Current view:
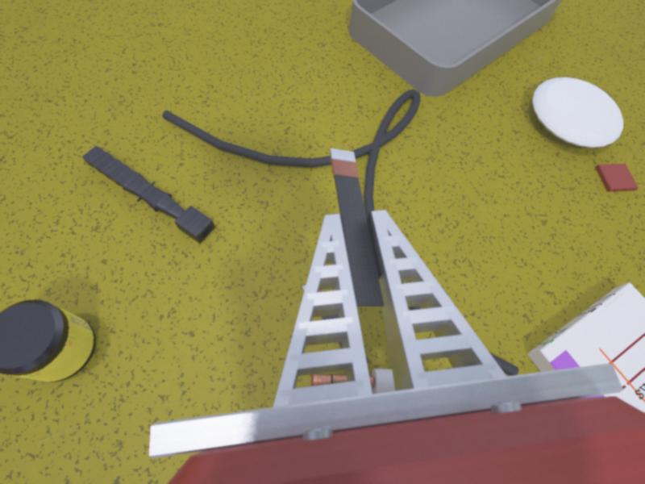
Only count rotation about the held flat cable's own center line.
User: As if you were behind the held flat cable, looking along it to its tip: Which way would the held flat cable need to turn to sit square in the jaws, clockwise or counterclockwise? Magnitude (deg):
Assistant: 18 deg counterclockwise
